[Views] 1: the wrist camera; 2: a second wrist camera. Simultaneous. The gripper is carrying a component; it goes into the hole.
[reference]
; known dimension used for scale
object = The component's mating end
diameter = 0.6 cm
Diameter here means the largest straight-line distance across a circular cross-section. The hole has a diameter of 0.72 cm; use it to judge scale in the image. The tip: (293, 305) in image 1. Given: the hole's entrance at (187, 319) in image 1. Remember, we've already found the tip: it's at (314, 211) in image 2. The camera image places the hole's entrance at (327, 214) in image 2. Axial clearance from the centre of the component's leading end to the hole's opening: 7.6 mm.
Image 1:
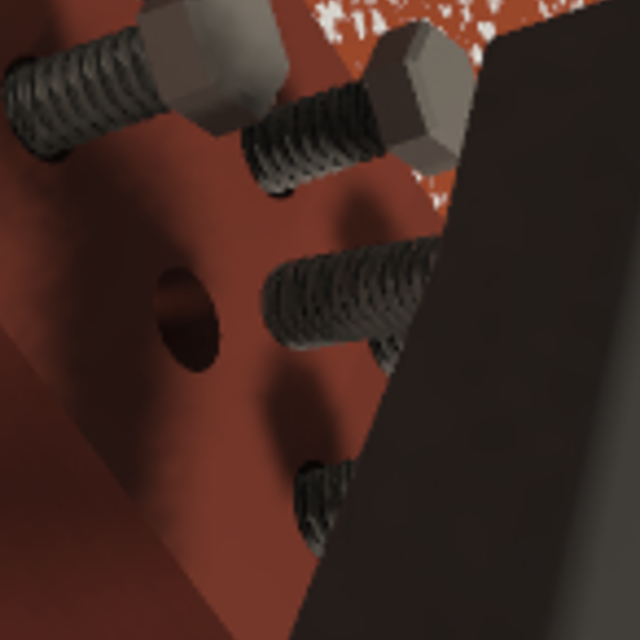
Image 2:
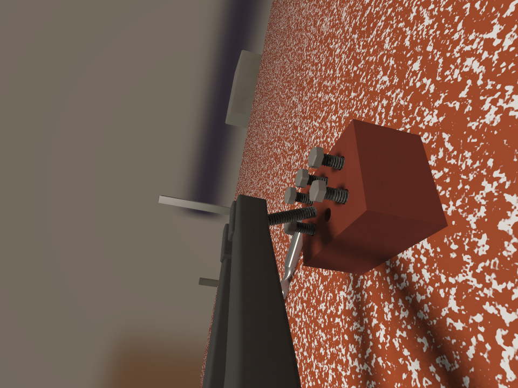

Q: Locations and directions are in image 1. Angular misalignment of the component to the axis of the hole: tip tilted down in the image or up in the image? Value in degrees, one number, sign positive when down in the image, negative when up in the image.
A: -5.7

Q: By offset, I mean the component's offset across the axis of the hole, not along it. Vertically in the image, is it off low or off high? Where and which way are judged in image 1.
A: Low

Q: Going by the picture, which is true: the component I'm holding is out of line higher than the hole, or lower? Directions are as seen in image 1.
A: lower

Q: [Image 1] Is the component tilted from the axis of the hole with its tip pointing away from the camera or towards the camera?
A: away

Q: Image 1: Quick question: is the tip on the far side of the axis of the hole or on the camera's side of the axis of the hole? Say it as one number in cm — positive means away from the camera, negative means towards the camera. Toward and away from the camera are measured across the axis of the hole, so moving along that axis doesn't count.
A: +0.03

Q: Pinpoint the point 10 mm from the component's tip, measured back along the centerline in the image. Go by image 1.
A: (398, 288)

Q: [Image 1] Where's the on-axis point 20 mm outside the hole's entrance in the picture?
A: (450, 232)

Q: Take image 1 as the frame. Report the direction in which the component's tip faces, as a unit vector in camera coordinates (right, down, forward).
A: [-0.78, 0.19, 0.60]

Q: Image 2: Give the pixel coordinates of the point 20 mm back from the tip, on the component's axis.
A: (276, 218)

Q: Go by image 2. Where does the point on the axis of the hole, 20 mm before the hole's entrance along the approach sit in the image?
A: (289, 207)

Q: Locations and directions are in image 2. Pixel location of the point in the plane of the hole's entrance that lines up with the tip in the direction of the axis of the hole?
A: (328, 214)

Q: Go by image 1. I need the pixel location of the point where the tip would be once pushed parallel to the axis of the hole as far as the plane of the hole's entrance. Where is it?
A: (196, 336)

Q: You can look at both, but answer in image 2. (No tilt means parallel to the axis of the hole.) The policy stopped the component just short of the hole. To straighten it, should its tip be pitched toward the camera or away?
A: Its tip should be pitched toward the camera.

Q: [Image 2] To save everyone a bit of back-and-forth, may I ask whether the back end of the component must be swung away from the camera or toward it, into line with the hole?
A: Away
